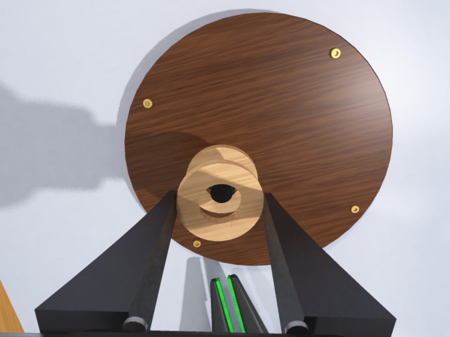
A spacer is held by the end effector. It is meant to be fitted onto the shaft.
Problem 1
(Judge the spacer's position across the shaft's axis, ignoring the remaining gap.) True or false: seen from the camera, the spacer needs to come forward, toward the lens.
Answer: False
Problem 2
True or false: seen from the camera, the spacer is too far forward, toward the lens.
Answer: True
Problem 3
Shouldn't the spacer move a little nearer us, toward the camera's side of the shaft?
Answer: No
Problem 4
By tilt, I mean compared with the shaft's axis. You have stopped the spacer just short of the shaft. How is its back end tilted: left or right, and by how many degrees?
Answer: Right, 6.0°
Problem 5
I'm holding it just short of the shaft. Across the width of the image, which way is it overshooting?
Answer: To the left.
